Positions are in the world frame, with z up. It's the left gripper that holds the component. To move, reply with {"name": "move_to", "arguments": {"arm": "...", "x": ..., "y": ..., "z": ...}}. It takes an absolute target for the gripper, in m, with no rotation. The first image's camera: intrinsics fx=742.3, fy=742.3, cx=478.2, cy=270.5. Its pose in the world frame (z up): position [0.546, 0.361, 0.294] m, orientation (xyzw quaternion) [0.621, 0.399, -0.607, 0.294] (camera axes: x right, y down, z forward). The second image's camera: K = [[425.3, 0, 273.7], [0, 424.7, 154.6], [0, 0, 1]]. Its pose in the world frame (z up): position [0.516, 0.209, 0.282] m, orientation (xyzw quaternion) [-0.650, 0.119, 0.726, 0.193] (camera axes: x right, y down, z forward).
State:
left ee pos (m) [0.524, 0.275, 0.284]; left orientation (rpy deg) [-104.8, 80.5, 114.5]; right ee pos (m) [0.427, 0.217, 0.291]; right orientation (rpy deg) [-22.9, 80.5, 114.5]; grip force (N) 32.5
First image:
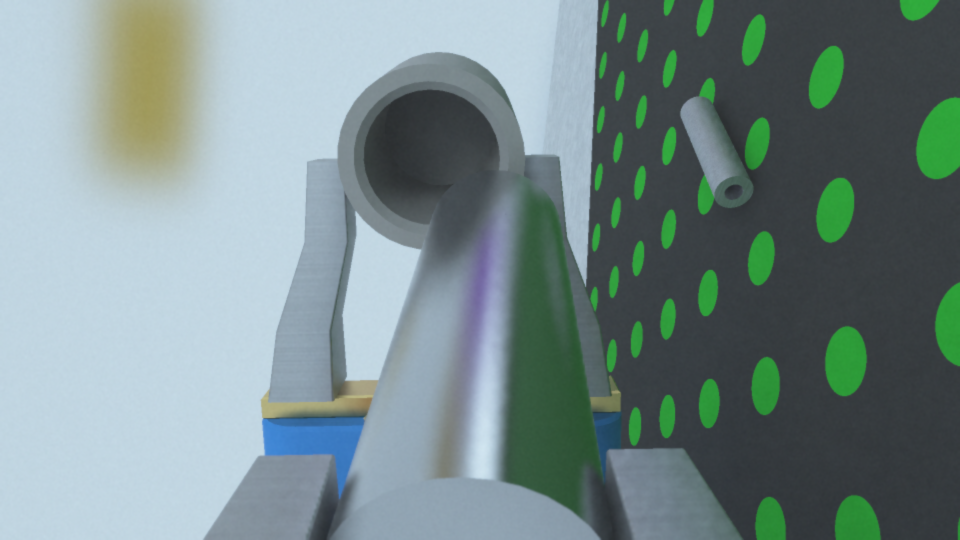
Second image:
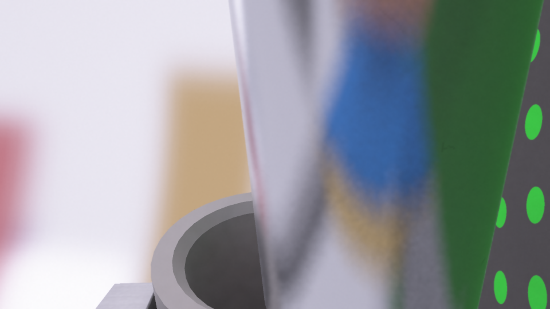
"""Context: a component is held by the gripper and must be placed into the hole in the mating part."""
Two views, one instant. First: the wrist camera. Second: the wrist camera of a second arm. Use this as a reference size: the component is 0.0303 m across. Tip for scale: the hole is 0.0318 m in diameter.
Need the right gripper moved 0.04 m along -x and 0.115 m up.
{"name": "move_to", "arguments": {"arm": "right", "x": 0.387, "y": 0.217, "z": 0.406}}

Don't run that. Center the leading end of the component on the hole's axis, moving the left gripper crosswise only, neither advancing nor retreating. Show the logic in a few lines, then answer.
Now at [0.524, 0.275, 0.284]
Move by [-0.009, 0.010, 0.017]
x: 0.524 - 0.009 = 0.515
y: 0.275 + 0.010 = 0.285
z: 0.284 + 0.017 = 0.301
=> {"name": "move_to", "arguments": {"arm": "left", "x": 0.515, "y": 0.285, "z": 0.301}}

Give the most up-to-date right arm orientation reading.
[-22.9, 80.5, 114.5]
